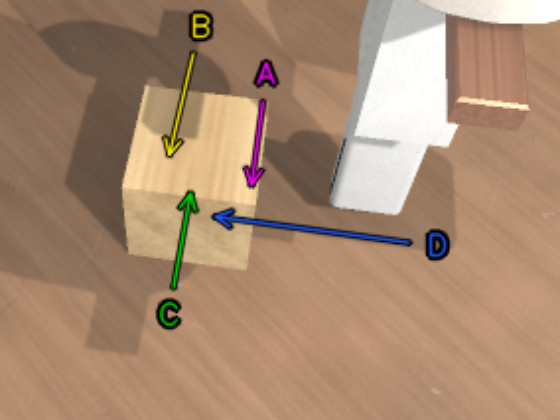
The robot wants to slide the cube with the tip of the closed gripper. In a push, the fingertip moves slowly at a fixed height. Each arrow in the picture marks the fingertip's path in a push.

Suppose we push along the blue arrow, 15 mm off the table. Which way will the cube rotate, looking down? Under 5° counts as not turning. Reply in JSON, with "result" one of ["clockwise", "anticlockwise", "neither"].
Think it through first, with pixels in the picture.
The push goes from (409, 242) to (215, 216).
In the picture, it goes mostly left.
The center of mass is at (196, 179). Projected to the push's height, it's at (196, 185).
The push's line passes below the center of mass.
Pushing left, below the center of mass, turns it clockwise.
Answer: {"result": "clockwise"}
